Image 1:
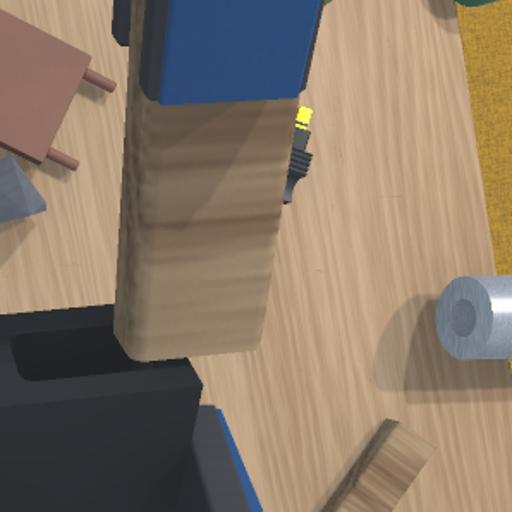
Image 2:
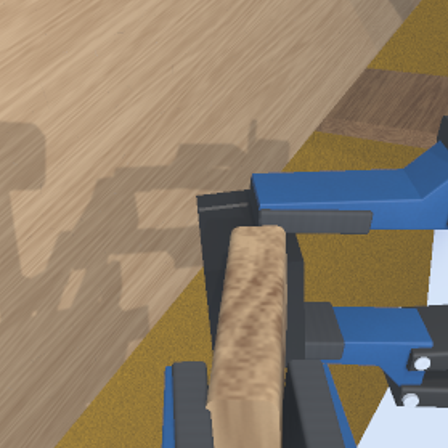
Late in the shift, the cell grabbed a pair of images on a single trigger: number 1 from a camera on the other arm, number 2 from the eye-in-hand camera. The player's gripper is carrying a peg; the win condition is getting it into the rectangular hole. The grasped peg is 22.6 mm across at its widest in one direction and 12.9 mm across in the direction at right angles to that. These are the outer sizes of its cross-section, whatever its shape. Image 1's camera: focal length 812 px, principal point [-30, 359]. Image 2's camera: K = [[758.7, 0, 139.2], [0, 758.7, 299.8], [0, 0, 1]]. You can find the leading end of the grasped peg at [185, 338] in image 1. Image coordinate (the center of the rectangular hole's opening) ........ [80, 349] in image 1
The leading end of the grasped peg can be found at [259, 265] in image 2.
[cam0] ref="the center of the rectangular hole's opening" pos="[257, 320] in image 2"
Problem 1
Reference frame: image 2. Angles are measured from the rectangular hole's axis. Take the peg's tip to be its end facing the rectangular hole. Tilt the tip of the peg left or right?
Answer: Left
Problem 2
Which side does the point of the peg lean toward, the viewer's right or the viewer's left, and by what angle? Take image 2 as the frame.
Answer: The viewer's right, 9.2°
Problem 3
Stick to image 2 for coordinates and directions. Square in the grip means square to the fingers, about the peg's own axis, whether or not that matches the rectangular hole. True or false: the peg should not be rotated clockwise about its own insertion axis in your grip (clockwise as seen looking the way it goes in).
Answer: False
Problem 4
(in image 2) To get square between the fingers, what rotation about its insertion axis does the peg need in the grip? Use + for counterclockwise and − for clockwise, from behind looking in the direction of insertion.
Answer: -6.2°
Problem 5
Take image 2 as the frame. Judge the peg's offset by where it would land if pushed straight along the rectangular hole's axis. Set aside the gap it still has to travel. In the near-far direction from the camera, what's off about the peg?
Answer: It's too near the camera.
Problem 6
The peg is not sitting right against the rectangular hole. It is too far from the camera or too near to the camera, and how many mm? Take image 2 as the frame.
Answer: Too near to the camera, by 17.6 mm.
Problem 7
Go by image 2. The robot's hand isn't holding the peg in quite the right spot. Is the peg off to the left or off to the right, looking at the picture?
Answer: It's off to the right.
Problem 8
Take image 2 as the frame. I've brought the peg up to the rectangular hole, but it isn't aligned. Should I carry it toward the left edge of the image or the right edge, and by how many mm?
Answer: The left edge, 3.3 mm
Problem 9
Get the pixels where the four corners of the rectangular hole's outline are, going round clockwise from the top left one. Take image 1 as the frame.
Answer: [6, 333], [133, 320], [157, 366], [21, 381]
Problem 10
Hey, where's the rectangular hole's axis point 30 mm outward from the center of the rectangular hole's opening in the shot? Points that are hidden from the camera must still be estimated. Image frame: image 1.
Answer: [93, 188]
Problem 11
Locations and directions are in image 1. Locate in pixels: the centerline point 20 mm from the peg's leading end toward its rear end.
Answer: [197, 226]
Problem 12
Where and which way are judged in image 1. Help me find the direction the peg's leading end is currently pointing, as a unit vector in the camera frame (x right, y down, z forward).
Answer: [0.04, 0.87, 0.49]
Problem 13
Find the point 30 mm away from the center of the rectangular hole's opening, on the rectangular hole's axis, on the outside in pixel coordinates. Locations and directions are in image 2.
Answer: [271, 400]
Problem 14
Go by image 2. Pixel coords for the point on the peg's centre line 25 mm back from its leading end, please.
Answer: [254, 329]
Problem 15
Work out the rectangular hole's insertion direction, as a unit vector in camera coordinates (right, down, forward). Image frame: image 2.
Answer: [0.01, -0.59, 0.81]
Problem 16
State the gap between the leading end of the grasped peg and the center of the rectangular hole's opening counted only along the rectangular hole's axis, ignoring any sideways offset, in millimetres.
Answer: 1.2
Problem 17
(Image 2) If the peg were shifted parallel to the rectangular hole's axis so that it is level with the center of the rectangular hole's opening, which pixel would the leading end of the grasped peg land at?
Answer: [259, 263]
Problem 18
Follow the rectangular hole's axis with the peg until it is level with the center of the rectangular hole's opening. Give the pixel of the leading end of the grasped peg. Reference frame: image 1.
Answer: [184, 343]
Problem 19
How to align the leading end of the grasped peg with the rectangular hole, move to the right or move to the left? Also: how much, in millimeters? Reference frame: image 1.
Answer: 17.1 mm left
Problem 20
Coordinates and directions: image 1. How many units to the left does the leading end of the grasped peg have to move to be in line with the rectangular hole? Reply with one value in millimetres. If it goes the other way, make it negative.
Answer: 17.1
